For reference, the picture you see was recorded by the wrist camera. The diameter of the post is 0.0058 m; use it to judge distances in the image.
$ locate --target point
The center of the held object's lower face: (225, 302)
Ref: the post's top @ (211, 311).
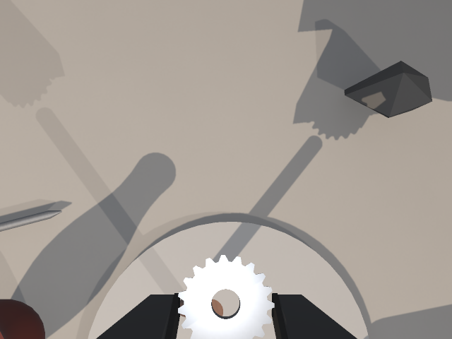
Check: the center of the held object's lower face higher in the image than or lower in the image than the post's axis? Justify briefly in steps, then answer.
Leading end at (225, 302), post at (211, 311)
Gap along the axis ≈ 8.9 mm
Pushed straight on, it lands at (218, 301)
Its miss has a component of 9.9 px toward the top of the picture
Scale that way ≈ 4.4 px/mm
Offset = 9.9 / 4.4 = 2.2 mm
Answer: higher

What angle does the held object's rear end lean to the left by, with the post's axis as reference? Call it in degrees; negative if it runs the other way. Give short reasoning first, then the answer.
Leading end at (225, 302)
10 mm back along its center line: (225, 304)
If it were straight, that would be at (235, 302)
The difference has a component of 9.1 px to the left
At about 4.86 px/mm, that's 9.1 / 4.86 = 1.9 mm
Its rear end leans asin(1.9 / 10) = 11° that way, so its leading end points to the right
Answer: 11

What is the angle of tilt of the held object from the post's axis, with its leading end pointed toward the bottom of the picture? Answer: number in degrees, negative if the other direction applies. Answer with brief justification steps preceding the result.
Leading end at (225, 302)
10 mm back along its center line: (225, 304)
If it were straight, that would be at (235, 302)
The difference has a component of 1.9 px toward the bottom of the picture
At about 5.12 px/mm, that's 1.9 / 5.12 = 0.4 mm
Its rear end leans asin(0.4 / 10) = 2° that way, so its leading end points toward the top of the picture
Answer: -2

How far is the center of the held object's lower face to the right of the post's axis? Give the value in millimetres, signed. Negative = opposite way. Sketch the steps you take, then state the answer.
Leading end at (225, 302), post at (211, 311)
Gap along the axis ≈ 8.9 mm
Pushed straight on, it lands at (218, 301)
Its miss has a component of 7.2 px to the right
Scale that way ≈ 4.19 px/mm
Offset = 7.2 / 4.19 = 1.7 mm
Answer: 1.7

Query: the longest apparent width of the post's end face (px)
26 px

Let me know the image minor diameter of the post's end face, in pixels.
24 px

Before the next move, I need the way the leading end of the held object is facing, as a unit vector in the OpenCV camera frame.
[0.00, 0.20, 0.98]

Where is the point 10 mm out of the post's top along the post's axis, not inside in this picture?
(218, 313)

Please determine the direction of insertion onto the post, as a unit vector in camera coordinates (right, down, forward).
[-0.19, 0.23, 0.95]

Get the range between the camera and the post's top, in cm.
12.9 cm

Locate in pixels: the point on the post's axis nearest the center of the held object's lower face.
(217, 312)
